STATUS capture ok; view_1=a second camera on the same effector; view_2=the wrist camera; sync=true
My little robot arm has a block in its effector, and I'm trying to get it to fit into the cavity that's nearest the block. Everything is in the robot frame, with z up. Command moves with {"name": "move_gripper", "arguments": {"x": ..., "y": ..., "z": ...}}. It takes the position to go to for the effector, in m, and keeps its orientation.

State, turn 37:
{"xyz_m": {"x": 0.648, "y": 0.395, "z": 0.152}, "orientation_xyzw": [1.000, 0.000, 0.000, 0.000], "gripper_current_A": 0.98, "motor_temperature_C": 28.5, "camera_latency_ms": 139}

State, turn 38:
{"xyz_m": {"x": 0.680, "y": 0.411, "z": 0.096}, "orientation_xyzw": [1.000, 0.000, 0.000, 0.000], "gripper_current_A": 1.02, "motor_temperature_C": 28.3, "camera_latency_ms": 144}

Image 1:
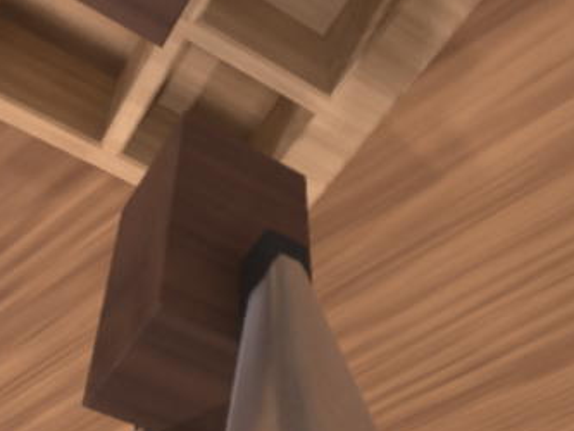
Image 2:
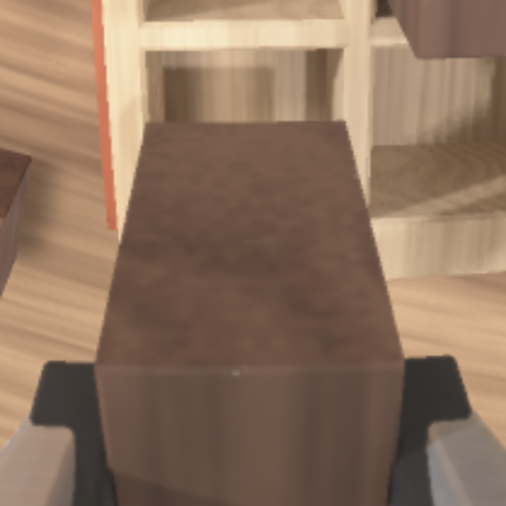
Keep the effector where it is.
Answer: {"name": "move_gripper", "arguments": {"x": 0.680, "y": 0.411, "z": 0.096}}
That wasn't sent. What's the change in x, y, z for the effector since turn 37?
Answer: {"x": 0.032, "y": 0.016, "z": -0.056}
